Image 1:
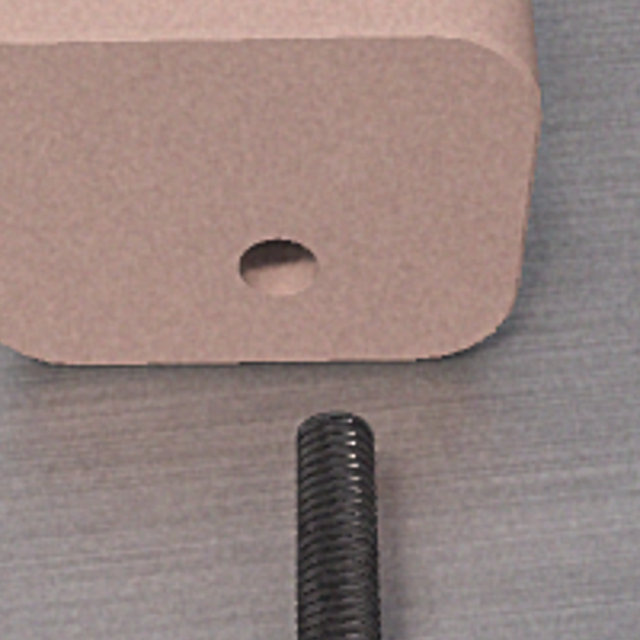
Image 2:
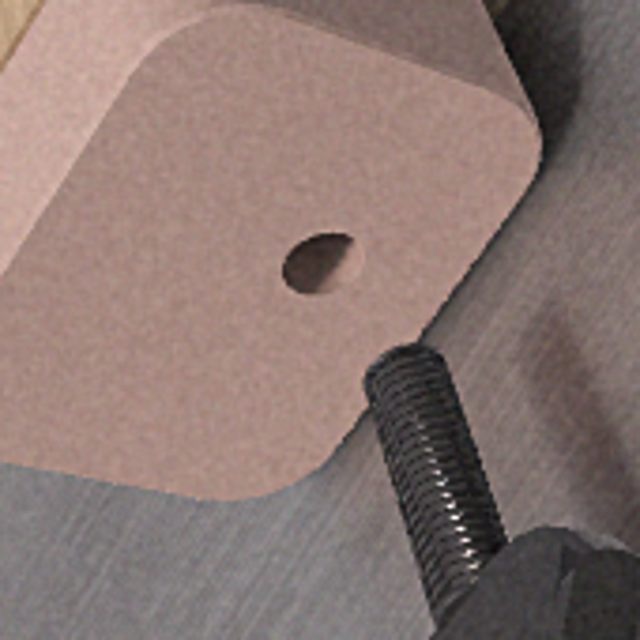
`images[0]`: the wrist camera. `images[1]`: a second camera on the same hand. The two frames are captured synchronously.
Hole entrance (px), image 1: (278, 267)
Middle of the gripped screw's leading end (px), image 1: (335, 433)
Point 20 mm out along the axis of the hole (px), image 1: (278, 426)
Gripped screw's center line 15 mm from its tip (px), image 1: (337, 563)
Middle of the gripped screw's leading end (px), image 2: (404, 372)
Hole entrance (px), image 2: (323, 264)
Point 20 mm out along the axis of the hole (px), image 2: (366, 408)
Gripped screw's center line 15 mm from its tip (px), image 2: (444, 497)
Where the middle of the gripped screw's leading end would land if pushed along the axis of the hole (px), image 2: (356, 225)
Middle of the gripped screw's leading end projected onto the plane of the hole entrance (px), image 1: (332, 270)

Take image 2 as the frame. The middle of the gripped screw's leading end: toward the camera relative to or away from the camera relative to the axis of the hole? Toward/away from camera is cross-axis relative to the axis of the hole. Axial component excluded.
Toward

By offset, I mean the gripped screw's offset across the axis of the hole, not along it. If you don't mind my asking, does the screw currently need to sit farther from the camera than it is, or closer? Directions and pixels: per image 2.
farther

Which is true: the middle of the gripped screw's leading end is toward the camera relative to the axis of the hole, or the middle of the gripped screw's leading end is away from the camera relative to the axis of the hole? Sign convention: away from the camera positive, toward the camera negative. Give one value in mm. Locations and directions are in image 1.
0.4
